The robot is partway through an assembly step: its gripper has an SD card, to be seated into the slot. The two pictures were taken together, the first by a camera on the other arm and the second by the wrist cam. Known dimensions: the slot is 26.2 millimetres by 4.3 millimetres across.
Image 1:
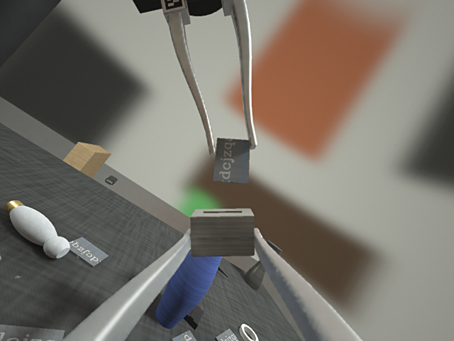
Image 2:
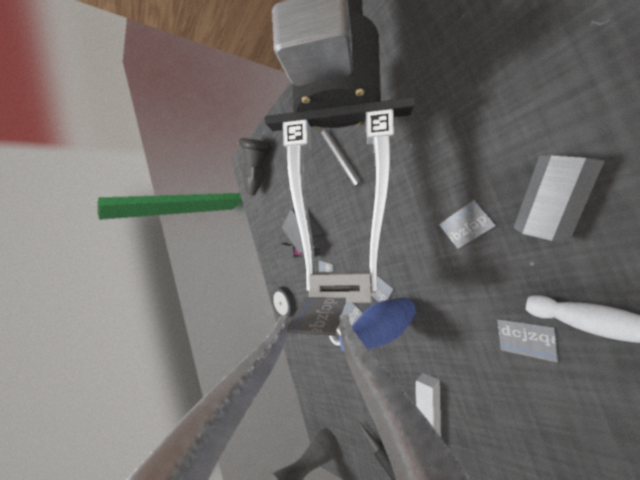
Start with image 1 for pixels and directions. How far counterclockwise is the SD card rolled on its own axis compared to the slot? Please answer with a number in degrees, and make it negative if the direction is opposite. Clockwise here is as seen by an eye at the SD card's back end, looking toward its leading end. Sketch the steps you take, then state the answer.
Across its leading end, its midline runs from (213, 181) to (248, 183)
Matched to the slot, that would run from (213, 181) to (248, 183)
So it's rolled about 0°
Answer: 0

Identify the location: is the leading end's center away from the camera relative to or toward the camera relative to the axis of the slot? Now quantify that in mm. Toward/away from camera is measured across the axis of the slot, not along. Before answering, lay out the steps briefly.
Leading end at (230, 182), slot at (222, 212)
Gap along the axis ≈ 19.4 mm
Pushed straight in, it lands at (231, 210)
Its miss has a component of 1.1 px away from the camera
Scale that way ≈ 0.39 px/mm
Offset = 1.1 / 0.39 = 2.8 mm
Answer: Away, 2.8 mm

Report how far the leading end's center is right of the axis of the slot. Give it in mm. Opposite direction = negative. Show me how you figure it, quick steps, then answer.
Leading end at (230, 182), slot at (222, 212)
Gap along the axis ≈ 19.4 mm
Pushed straight in, it lands at (231, 210)
Its miss has a component of 8.9 px right
Scale that way ≈ 1.48 px/mm
Offset = 8.9 / 1.48 = 6.0 mm
Answer: 6.0

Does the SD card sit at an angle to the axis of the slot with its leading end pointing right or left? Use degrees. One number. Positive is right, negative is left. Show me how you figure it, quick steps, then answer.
Leading end at (230, 182)
30 mm back along its center line: (233, 141)
If it were straight, that would be at (230, 138)
The difference has a component of 3.7 px right
At about 1.43 px/mm, that's 3.7 / 1.43 = 2.6 mm
Its back end leans asin(2.6 / 30) = 5° that way, so its leading end points left
Answer: -5

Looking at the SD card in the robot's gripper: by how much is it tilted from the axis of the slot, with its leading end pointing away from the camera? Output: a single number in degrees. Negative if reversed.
-18

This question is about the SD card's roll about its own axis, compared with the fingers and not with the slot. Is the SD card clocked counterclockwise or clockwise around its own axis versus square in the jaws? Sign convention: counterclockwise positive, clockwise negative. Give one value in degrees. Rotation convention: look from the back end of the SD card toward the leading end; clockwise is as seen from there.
5
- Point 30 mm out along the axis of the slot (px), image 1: (221, 167)
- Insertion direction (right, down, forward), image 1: [0.02, 1.00, 0.03]
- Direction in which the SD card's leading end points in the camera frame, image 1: [-0.07, 0.96, -0.28]
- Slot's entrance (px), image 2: (339, 288)
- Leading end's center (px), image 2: (325, 298)
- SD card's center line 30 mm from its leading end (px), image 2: (310, 330)
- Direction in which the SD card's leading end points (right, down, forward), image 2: [0.26, -0.28, 0.93]
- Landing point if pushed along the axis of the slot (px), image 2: (330, 292)
